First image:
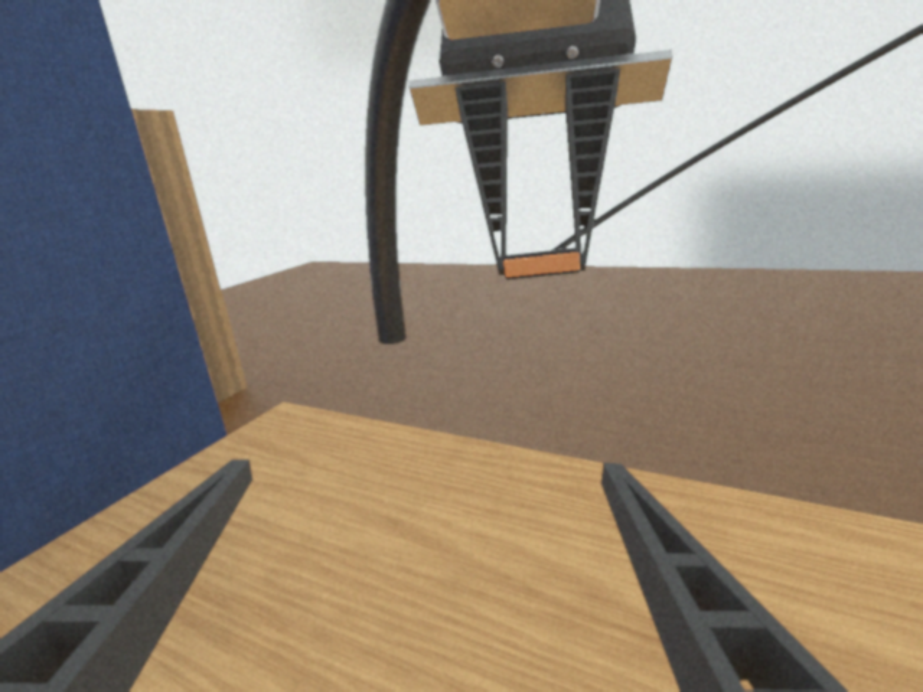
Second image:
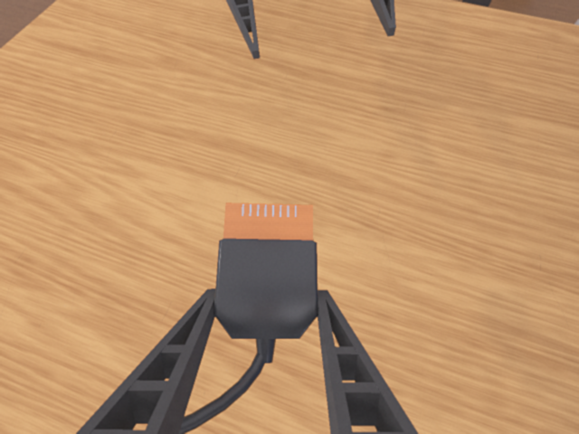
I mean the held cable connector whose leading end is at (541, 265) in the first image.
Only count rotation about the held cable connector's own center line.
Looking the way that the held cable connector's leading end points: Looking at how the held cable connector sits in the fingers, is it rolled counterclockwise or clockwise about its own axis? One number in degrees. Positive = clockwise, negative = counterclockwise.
3
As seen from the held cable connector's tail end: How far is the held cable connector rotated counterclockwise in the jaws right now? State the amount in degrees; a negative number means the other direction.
-3
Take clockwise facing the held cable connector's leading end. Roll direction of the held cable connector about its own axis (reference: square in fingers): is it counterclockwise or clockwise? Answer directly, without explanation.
Counterclockwise
